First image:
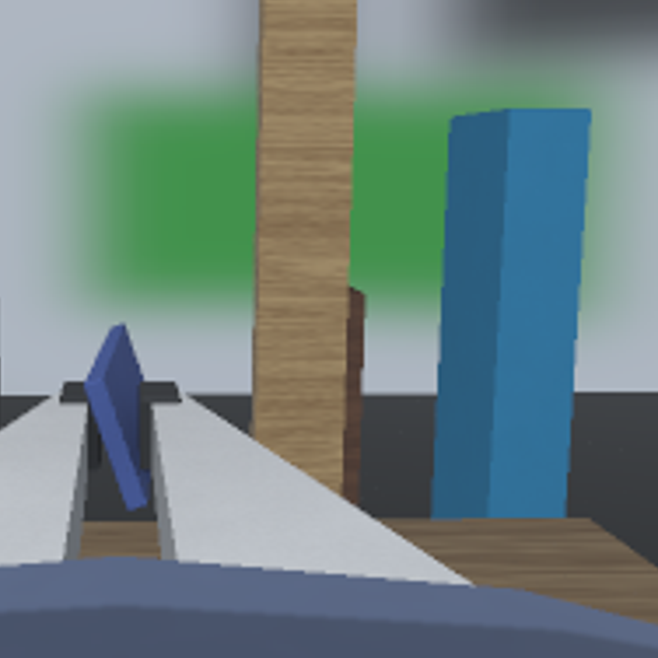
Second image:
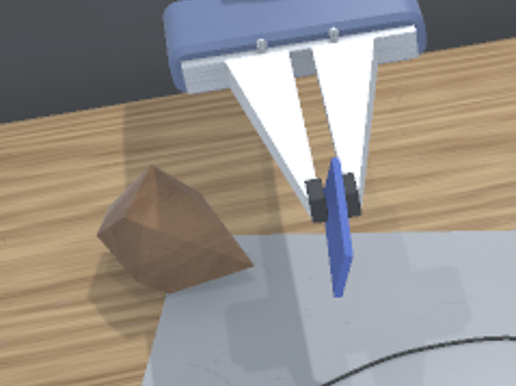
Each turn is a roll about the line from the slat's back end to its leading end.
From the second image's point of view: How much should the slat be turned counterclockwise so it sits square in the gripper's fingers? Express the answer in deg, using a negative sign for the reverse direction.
19

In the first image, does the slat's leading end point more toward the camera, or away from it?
Away

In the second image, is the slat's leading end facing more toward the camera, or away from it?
Toward
